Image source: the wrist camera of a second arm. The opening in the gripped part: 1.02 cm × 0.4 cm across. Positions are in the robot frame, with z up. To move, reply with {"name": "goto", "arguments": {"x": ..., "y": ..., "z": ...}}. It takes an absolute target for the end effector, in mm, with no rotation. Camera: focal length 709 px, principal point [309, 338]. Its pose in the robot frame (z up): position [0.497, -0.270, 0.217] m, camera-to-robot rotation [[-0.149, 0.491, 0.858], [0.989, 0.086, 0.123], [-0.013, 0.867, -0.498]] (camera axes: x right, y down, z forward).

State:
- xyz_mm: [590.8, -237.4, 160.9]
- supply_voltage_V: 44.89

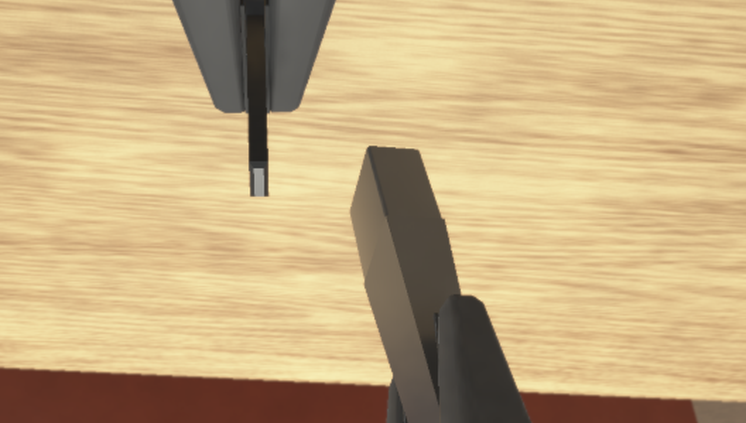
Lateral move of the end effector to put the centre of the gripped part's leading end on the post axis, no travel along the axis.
{"name": "goto", "arguments": {"x": 595.0, "y": -261.2, "z": 162.5}}
